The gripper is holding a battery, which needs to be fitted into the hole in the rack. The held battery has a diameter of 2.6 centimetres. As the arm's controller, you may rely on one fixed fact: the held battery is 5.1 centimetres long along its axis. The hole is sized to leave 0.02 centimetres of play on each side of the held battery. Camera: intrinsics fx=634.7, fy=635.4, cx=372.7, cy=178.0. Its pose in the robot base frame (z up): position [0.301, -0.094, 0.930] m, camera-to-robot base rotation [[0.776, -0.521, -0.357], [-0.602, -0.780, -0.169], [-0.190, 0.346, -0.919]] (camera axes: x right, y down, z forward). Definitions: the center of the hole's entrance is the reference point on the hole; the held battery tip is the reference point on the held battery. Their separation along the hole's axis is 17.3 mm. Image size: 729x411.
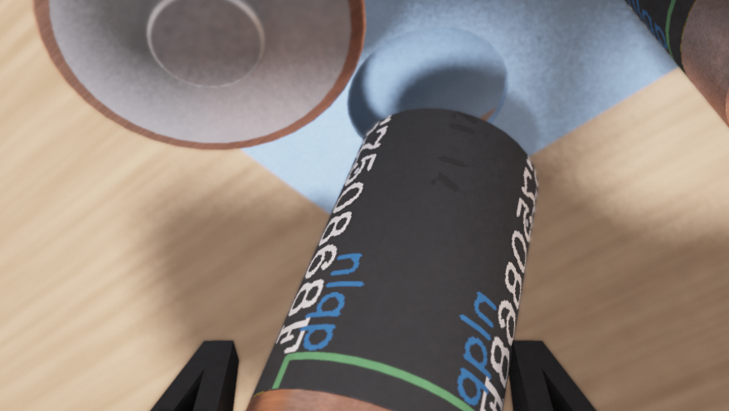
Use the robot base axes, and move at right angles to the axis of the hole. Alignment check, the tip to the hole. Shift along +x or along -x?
+x
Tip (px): [445, 176]
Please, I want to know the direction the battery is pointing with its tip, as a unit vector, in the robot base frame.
[0.36, 0.28, -0.89]
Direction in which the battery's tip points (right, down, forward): [0.28, -0.71, 0.64]
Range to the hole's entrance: 10.4 cm
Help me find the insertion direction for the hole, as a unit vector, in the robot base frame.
[0.01, 0.51, -0.86]
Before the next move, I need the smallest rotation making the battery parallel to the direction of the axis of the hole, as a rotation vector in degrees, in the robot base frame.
[13, 18, 11]
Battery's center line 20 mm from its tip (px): [411, 292]
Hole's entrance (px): [428, 98]
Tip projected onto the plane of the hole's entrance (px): [422, 102]
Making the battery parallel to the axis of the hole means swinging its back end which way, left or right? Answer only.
Right
